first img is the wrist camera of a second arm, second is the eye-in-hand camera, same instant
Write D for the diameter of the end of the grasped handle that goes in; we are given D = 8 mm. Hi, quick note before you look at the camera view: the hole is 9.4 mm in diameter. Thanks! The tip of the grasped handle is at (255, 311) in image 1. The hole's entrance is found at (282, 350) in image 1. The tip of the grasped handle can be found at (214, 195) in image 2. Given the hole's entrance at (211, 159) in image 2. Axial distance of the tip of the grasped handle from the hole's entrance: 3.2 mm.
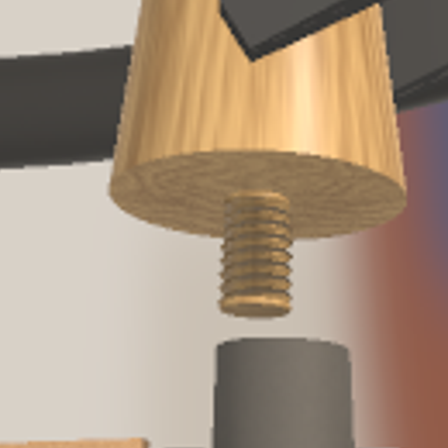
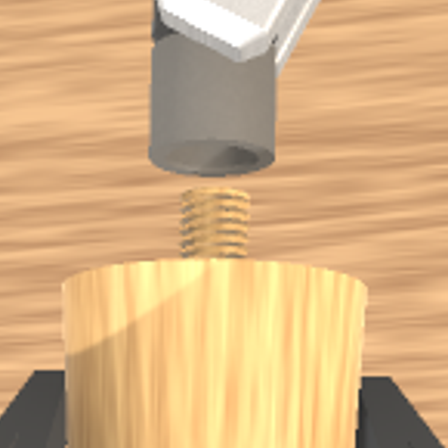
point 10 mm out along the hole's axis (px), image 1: (282, 241)
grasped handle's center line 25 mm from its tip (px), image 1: (259, 74)
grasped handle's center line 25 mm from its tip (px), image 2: (210, 421)
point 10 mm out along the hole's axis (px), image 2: (209, 250)
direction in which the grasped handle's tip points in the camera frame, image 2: [0.03, -1.00, 0.05]
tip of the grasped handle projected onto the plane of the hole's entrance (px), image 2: (215, 166)
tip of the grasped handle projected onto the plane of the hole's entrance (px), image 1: (254, 348)

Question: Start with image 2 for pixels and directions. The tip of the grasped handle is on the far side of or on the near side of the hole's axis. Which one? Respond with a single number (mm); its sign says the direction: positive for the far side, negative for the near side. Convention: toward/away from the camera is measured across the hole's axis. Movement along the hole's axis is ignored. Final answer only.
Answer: 3
